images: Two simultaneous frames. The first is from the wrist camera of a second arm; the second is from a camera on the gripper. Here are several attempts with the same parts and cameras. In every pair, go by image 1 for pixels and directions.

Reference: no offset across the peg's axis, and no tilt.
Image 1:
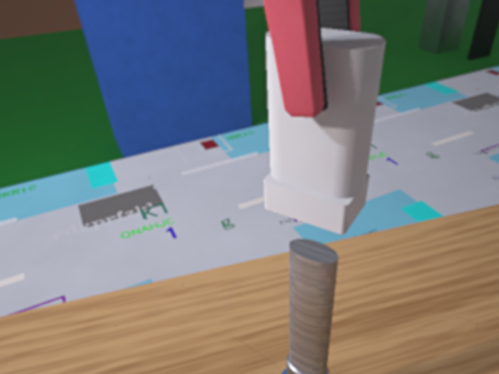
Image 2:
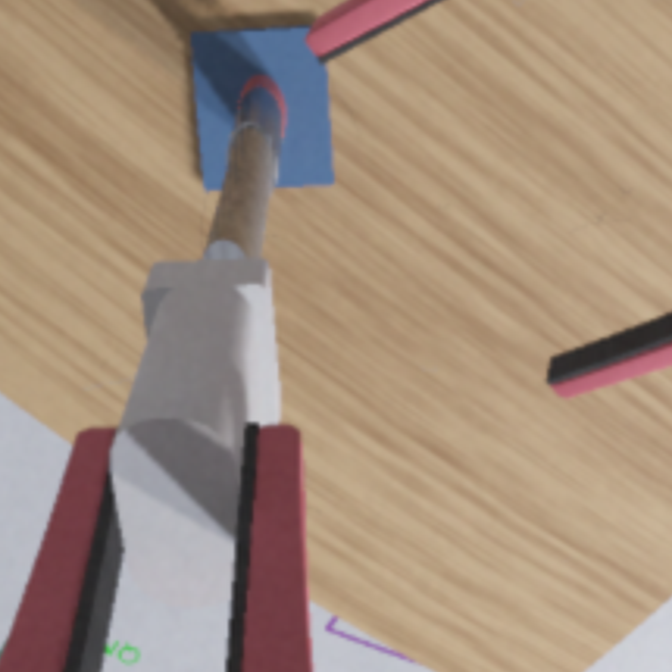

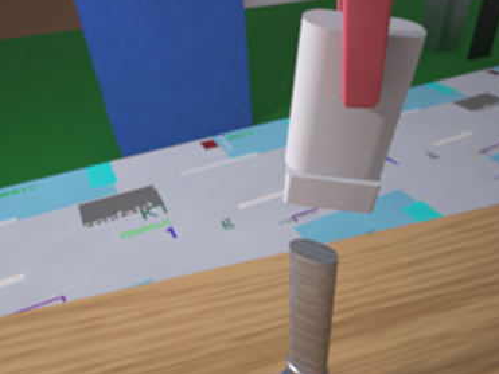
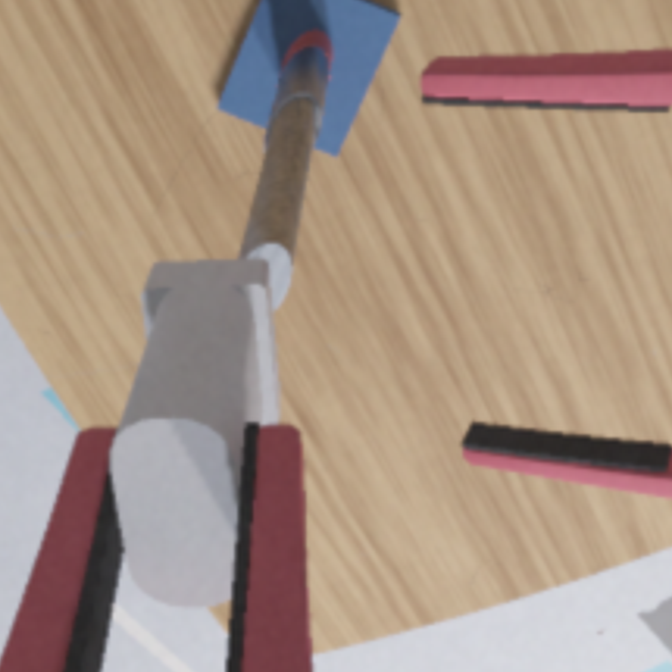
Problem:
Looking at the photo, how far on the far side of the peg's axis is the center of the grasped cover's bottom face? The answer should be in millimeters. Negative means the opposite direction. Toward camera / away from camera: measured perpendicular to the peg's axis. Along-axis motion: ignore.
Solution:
3.7

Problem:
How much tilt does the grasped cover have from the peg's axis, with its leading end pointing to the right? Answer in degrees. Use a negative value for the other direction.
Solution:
-7

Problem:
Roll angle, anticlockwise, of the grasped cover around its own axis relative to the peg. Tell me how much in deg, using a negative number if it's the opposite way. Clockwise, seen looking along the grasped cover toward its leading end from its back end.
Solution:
26

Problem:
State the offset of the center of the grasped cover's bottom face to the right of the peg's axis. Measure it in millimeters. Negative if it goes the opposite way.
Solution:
3.0

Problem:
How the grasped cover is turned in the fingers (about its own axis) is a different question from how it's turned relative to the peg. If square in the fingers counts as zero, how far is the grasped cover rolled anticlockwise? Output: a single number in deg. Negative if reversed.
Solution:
0
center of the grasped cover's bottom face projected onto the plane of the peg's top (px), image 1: [323, 242]
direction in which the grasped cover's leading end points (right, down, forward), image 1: [-0.09, 0.74, 0.67]

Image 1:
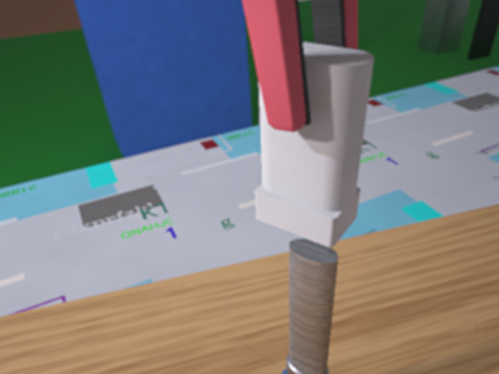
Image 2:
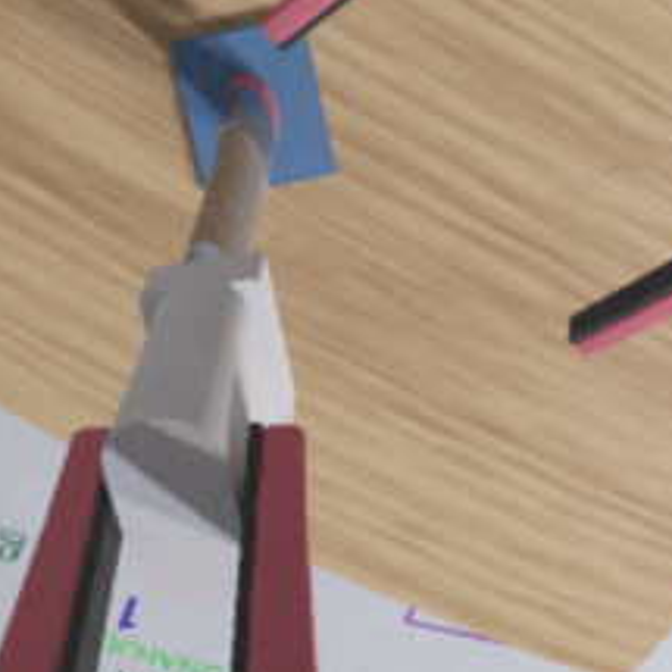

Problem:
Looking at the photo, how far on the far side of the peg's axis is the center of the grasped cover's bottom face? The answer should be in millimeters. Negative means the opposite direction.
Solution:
-1.7

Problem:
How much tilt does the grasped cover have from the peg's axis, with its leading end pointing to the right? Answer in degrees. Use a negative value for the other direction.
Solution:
-1

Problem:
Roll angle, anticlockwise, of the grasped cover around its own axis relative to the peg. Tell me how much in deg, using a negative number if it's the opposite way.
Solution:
-2

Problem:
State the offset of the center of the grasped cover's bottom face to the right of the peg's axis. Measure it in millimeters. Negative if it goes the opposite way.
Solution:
-2.3

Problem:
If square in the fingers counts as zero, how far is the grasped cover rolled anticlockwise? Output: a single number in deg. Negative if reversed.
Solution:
7
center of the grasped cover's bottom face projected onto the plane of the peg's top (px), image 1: [305, 254]
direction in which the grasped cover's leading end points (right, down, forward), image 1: [0.01, 0.80, 0.60]

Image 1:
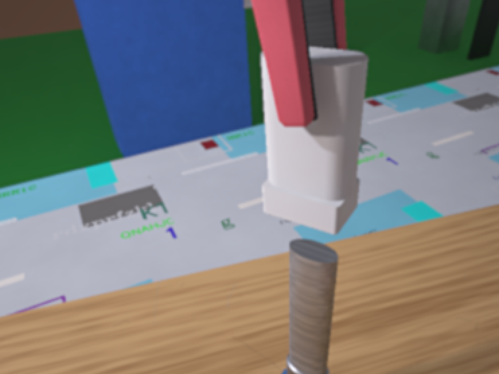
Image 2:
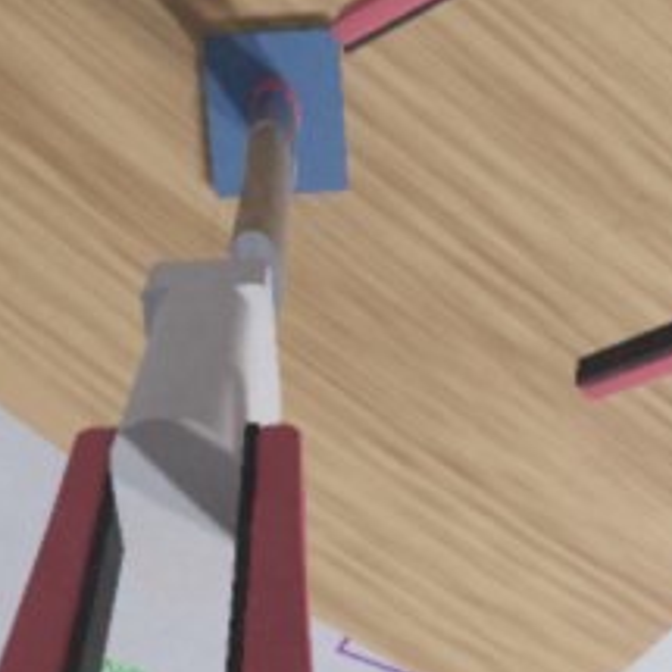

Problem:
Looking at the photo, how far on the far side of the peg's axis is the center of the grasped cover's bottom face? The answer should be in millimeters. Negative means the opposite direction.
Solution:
5.9

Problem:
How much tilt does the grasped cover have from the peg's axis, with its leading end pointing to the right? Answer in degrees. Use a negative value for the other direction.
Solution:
1

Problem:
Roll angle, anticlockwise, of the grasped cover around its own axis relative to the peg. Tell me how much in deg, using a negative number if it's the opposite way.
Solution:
0

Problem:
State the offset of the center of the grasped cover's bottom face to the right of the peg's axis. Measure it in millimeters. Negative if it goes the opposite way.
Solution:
-1.3

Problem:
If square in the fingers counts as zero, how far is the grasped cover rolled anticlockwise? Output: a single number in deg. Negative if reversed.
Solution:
0
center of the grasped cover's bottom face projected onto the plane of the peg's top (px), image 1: [309, 236]
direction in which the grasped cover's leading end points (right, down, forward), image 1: [0.04, 0.80, 0.60]

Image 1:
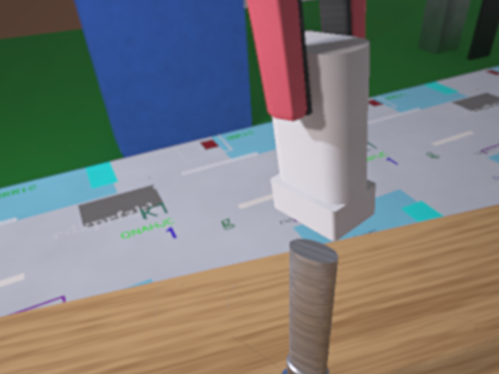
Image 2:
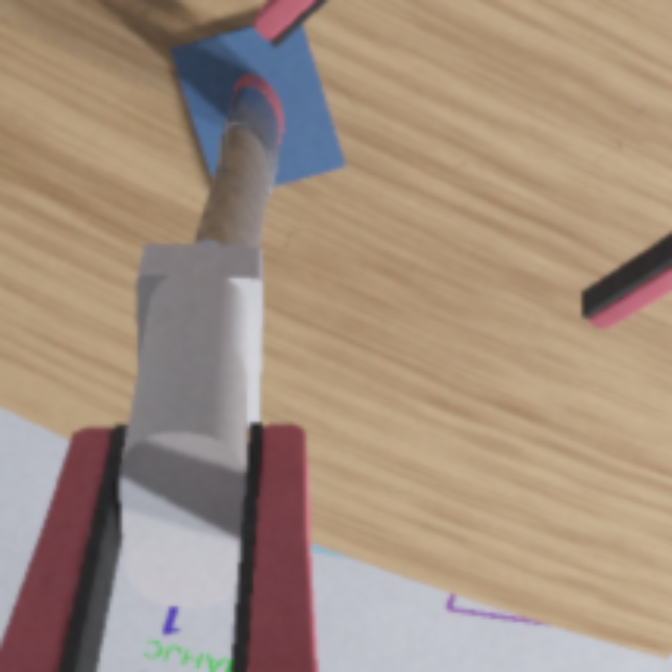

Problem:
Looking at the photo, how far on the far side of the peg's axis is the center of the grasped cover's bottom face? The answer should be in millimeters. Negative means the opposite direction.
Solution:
-0.6

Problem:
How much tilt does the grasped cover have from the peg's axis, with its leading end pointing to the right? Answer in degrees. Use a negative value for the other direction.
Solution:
6

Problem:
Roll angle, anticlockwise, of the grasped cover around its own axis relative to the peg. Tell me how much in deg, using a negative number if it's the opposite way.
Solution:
-19

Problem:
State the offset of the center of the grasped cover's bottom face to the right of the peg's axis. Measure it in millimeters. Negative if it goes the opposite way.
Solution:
2.1

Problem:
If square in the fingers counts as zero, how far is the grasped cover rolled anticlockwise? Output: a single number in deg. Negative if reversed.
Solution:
-6
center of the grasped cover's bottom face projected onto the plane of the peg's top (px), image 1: [320, 252]
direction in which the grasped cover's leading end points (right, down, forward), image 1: [0.11, 0.79, 0.60]
